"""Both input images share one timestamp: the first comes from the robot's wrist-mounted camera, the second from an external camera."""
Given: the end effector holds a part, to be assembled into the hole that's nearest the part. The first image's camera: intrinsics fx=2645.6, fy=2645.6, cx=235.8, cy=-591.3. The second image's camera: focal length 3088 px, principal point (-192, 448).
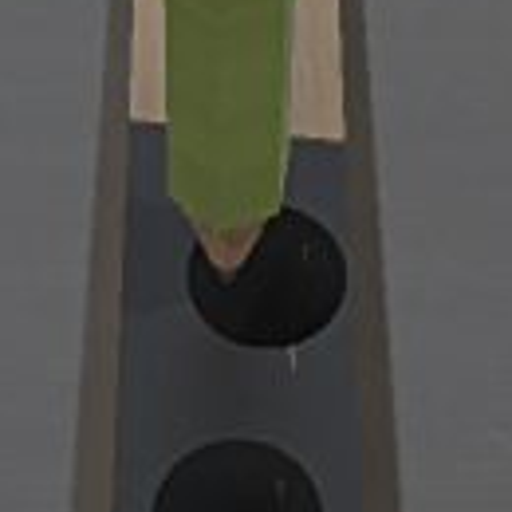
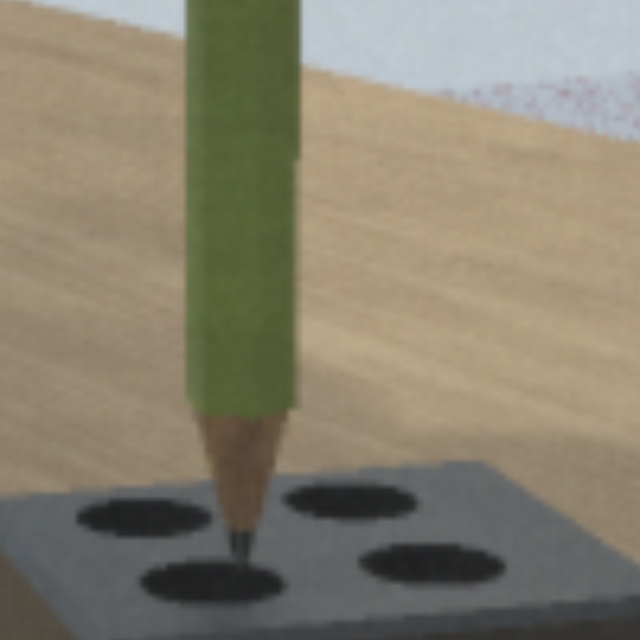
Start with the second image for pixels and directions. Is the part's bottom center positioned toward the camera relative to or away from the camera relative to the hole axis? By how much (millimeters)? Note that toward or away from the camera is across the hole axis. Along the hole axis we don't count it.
away, 2.0 mm
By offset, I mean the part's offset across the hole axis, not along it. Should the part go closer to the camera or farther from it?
Closer
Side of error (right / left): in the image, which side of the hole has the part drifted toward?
Right
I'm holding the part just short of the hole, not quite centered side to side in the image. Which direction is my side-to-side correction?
Leftward.
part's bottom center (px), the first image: (227, 276)
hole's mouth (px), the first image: (266, 275)
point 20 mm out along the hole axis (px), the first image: (268, 129)
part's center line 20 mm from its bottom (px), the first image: (229, 132)
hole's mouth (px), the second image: (211, 582)
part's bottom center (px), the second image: (241, 564)
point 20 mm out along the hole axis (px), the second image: (214, 356)
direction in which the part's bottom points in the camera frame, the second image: [0.03, 0.96, 0.26]
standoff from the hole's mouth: 1.0 mm
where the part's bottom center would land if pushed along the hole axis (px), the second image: (241, 576)
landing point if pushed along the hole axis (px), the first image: (227, 283)
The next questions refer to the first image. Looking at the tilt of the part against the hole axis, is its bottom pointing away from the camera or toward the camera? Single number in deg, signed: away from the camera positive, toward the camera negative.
0.6
